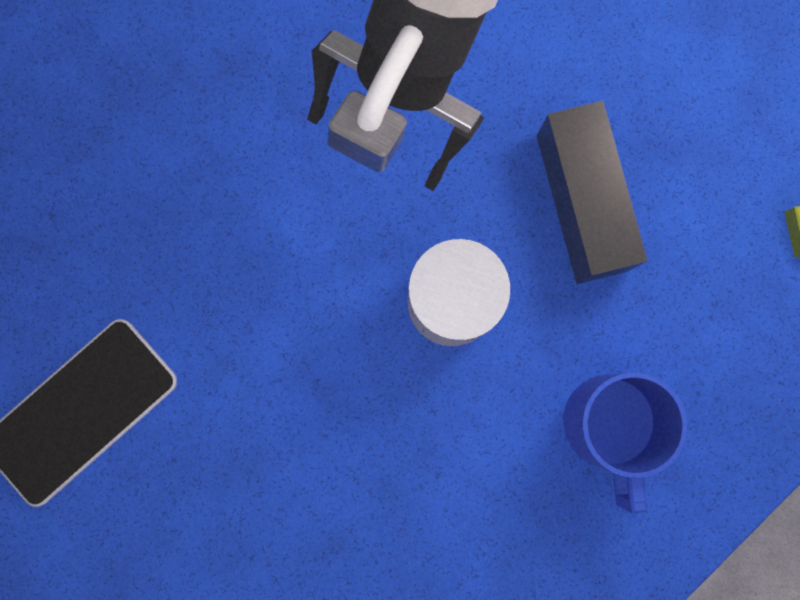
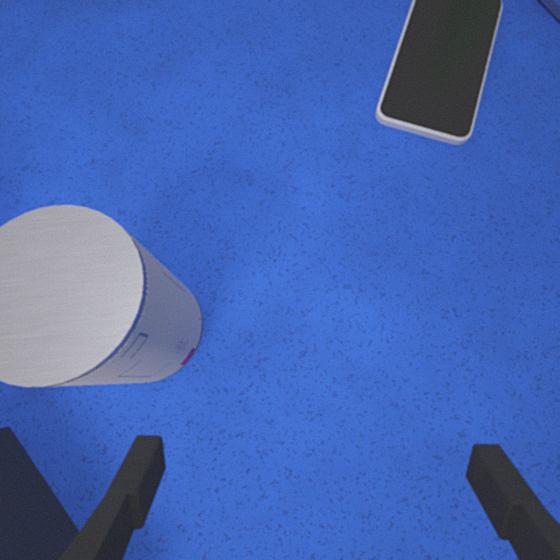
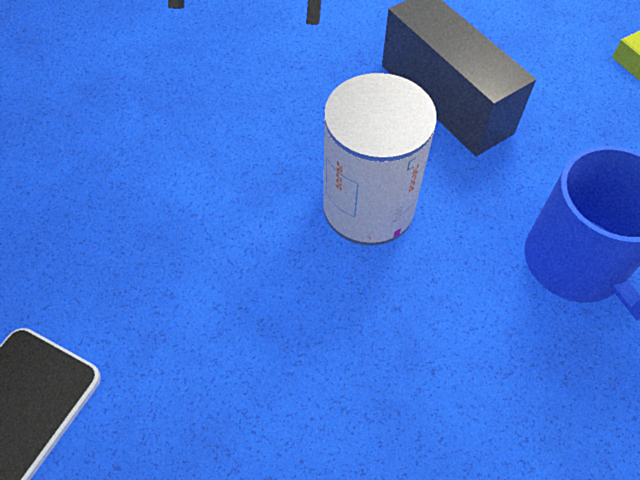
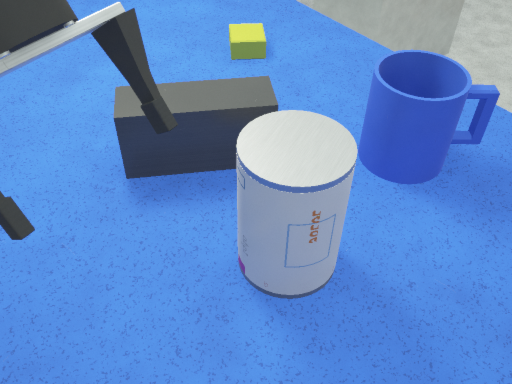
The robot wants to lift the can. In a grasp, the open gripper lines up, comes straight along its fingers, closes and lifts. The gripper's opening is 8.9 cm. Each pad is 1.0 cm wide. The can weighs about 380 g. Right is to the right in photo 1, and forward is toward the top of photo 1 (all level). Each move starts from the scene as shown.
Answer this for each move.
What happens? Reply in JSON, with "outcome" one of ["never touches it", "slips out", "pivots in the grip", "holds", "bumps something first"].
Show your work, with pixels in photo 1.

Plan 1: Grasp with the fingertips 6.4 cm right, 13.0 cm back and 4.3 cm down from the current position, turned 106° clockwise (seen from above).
Open fingertips: (417, 375) and (501, 292)
Their height above the table: 8.9 cm
Way in: a finger hits the can at (508, 294).
Answer: {"outcome": "bumps something first"}

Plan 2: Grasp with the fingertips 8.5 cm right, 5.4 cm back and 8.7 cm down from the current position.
Open fingertips: (433, 216) and (529, 271)
Their height above the table: 4.4 cm
Way in: clear.
Between the pads: nothing. They close 0.9 cm to the side of it.
Answer: {"outcome": "never touches it"}
